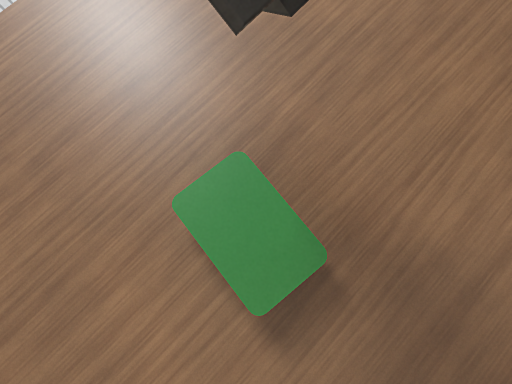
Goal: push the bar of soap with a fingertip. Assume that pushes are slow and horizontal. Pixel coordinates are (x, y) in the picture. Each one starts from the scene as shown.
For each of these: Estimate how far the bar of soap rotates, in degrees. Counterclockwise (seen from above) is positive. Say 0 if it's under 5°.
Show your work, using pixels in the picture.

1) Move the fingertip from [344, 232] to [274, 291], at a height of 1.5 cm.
Center of mass: [248, 230]
Looking along the push, its line passes 3.5 cm left of the center of mass.
Pushing on the left turns it clockwise.
Answer: -37

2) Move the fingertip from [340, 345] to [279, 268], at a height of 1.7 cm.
Center of mass: [248, 230]
The line of the push goes through the center of mass.
That leaves almost no lever to turn it.
Answer: 0
